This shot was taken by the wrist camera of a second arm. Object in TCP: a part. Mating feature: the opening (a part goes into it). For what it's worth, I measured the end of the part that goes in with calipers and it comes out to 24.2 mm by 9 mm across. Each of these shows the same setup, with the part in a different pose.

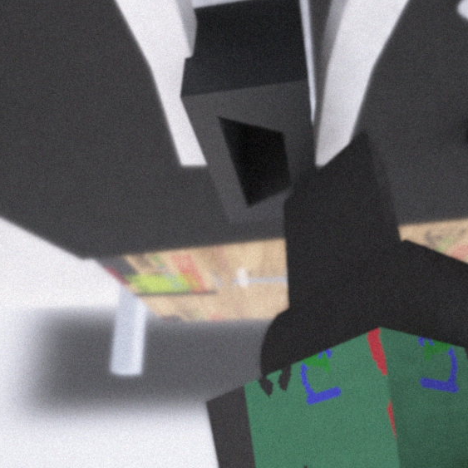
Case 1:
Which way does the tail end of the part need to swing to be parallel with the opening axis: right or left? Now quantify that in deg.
0°

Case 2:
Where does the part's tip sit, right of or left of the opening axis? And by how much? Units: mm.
Right, 14.2 mm

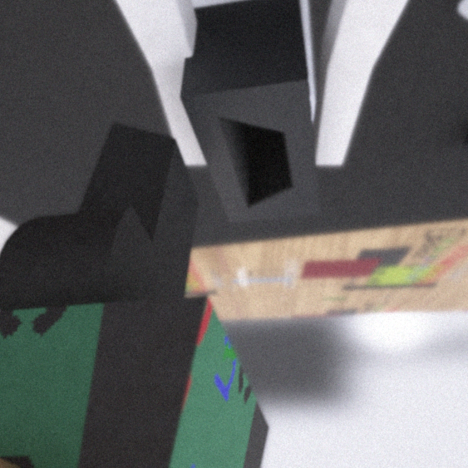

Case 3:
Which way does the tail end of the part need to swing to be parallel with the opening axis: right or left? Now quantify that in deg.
Right, 2°

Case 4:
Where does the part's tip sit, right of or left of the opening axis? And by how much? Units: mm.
Left, 17.6 mm

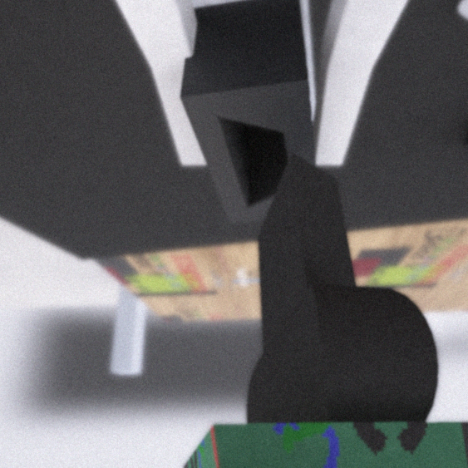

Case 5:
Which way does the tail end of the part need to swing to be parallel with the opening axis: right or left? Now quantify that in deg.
Left, 2°

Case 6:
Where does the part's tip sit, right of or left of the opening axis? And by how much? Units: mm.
Right, 6.1 mm

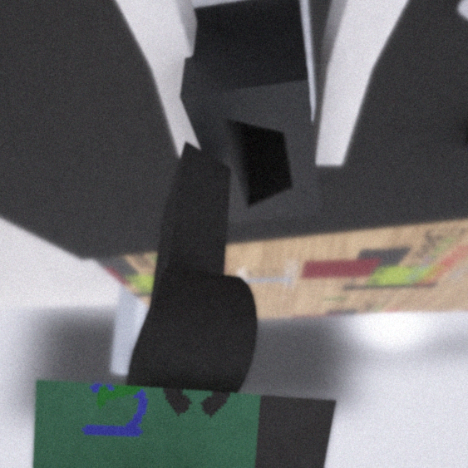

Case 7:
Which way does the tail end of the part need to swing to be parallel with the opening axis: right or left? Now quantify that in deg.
Right, 1°

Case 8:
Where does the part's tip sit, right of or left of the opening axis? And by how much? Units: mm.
Left, 11.8 mm

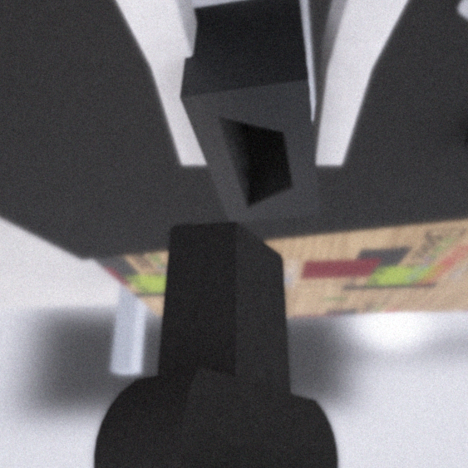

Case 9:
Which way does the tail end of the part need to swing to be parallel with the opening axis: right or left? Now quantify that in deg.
Left, 1°

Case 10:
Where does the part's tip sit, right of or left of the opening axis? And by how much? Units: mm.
Left, 4.1 mm

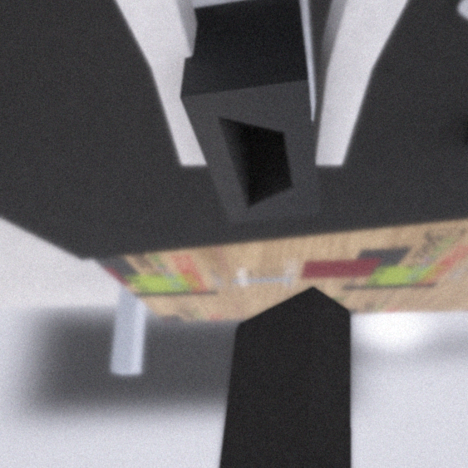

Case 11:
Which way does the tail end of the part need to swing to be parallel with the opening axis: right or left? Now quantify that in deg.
Right, 7°

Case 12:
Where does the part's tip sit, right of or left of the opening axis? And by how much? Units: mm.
Right, 4.7 mm

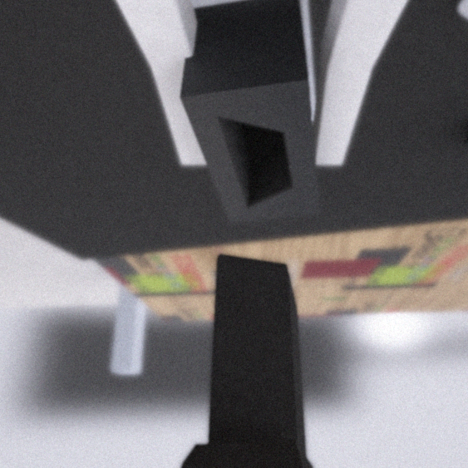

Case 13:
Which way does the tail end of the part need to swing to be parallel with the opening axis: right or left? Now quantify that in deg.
0°

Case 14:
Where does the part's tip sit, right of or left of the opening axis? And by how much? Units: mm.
0.0 mm

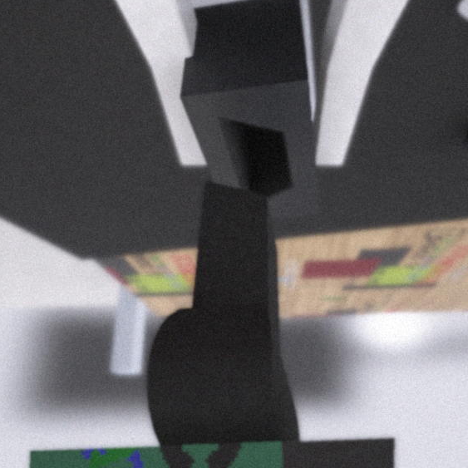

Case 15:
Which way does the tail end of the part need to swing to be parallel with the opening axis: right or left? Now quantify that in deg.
Right, 1°

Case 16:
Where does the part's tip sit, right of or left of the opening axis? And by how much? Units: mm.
Left, 2.7 mm
